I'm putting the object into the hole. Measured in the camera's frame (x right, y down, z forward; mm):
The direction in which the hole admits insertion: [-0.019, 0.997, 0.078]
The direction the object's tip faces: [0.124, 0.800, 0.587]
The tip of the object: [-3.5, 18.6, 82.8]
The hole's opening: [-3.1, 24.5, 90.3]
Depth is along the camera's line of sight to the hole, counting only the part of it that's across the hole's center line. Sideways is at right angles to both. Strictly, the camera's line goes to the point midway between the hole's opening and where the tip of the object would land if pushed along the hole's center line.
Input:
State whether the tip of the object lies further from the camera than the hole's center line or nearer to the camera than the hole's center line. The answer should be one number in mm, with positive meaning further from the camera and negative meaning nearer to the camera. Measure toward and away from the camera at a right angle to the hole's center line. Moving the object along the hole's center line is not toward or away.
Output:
-7.0

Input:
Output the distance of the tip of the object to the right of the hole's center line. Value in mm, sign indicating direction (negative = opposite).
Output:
-0.7

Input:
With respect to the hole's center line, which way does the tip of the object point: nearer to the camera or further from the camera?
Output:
further

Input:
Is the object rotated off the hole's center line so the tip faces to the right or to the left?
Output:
right
